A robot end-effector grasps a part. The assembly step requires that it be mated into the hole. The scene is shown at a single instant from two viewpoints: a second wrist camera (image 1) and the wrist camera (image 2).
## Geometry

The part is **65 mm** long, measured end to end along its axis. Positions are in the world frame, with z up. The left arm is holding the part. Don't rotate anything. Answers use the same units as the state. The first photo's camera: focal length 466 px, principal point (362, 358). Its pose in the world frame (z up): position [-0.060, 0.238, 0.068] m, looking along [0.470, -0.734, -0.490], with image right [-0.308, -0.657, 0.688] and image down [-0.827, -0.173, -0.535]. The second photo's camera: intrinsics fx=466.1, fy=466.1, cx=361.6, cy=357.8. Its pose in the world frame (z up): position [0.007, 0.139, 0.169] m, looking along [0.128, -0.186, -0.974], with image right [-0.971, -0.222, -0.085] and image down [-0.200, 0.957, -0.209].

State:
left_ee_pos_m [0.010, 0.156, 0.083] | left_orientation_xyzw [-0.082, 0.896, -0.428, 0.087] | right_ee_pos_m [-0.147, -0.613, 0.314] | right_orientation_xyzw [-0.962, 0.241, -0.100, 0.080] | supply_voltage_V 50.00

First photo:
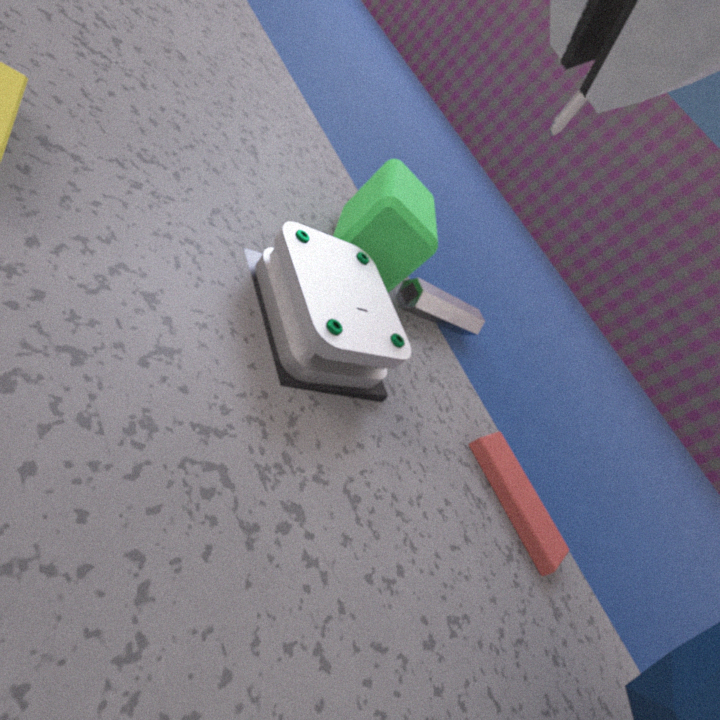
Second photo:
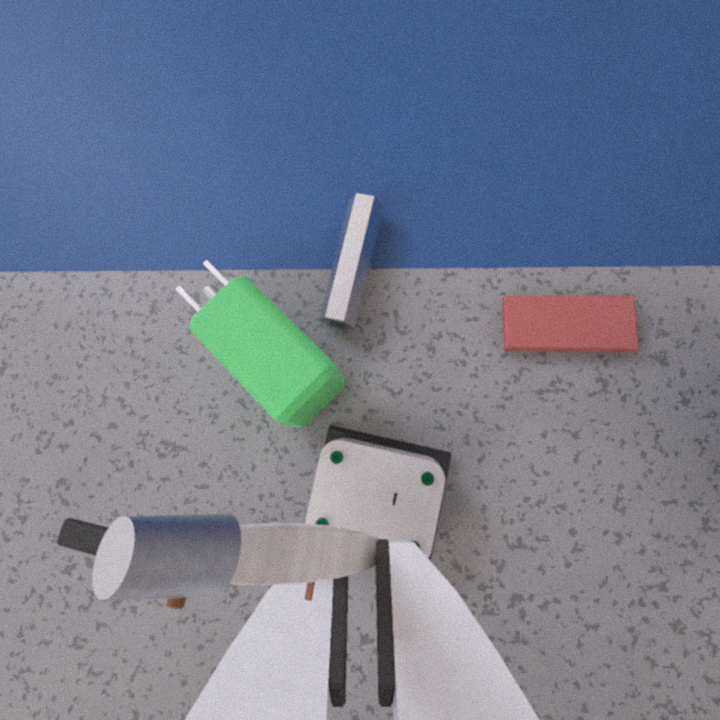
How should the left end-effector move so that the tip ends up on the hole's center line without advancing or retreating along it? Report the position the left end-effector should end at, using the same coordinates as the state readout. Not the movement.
[0.011, 0.157, 0.083]
